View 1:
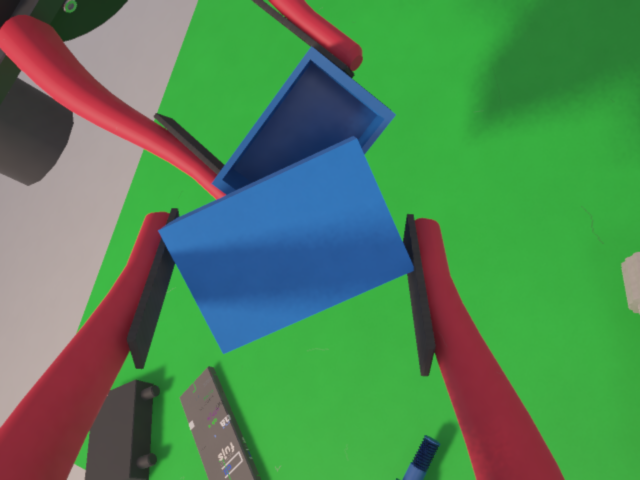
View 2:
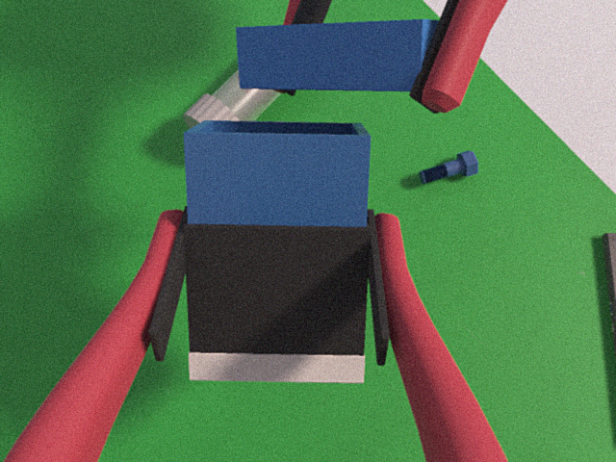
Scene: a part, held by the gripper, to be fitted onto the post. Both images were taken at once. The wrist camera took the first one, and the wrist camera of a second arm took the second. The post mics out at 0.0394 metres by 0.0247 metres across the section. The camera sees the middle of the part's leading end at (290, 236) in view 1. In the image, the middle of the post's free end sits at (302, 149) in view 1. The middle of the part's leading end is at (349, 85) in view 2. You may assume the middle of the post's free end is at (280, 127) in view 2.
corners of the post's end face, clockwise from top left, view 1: (311, 46), (396, 114), (293, 244), (211, 183)
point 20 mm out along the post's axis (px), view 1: (298, 160)
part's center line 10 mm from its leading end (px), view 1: (288, 246)
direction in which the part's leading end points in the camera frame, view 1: [0.00, -0.21, 0.98]
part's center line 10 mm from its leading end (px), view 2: (349, 41)
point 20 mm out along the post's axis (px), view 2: (280, 35)
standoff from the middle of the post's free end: 9 mm
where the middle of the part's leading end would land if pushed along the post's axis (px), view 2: (348, 123)
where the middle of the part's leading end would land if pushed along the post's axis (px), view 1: (292, 227)
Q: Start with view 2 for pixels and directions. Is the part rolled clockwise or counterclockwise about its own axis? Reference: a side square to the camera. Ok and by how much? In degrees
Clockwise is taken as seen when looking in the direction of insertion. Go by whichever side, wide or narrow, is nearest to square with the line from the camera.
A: clockwise, 24°
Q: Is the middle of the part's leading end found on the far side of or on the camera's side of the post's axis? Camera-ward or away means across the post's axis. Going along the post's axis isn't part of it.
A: far side
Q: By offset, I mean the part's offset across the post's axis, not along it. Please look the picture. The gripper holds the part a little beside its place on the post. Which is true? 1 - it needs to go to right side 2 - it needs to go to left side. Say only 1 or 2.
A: 2
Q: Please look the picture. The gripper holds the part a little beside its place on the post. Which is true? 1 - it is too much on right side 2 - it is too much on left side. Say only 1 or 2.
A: 1
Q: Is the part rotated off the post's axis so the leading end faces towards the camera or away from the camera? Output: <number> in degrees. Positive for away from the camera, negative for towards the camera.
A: 1
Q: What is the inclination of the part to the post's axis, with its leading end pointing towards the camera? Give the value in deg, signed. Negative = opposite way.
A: -1
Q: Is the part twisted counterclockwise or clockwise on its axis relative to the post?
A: clockwise
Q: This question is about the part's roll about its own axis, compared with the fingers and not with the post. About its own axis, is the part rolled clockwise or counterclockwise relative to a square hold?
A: counterclockwise
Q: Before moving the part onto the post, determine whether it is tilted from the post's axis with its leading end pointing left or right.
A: right
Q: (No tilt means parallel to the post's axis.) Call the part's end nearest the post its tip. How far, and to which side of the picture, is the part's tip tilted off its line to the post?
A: 2° to the right
